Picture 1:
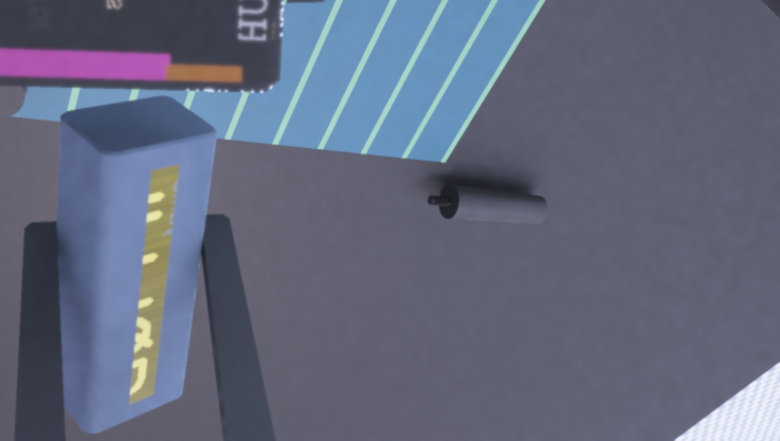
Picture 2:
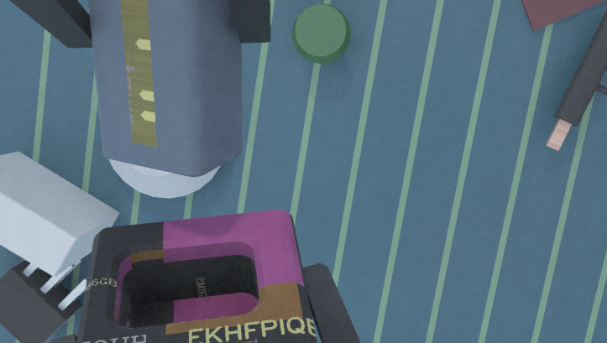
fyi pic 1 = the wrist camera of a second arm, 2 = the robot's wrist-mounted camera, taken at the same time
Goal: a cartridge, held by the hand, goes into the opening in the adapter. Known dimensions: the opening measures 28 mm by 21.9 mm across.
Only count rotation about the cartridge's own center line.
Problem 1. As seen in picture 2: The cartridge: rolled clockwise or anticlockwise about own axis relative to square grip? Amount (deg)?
Clockwise, 26 degrees
